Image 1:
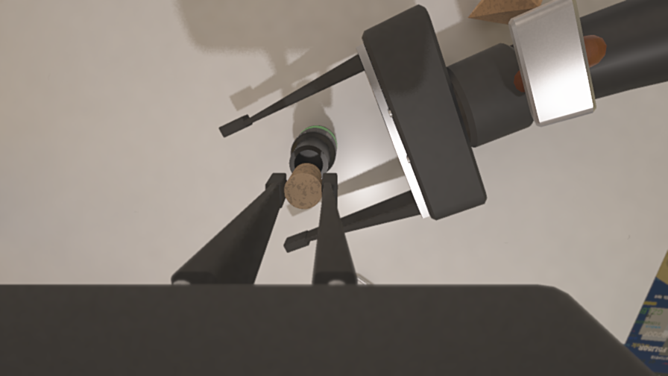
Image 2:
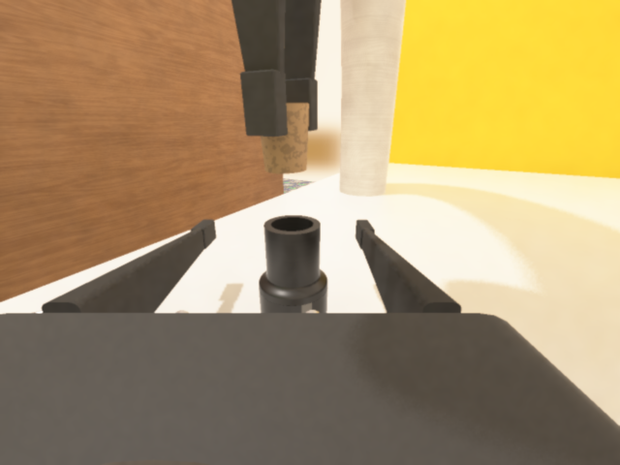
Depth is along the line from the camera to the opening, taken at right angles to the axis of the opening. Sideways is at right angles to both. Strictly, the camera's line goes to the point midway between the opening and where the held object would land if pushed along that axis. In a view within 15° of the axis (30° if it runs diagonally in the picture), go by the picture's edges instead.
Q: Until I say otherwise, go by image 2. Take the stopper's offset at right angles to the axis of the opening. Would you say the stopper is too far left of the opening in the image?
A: Yes
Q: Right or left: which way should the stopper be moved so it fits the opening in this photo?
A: right
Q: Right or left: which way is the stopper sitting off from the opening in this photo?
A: left
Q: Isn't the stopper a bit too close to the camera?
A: Yes
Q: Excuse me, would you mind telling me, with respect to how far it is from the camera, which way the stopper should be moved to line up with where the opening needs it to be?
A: Farther from the camera
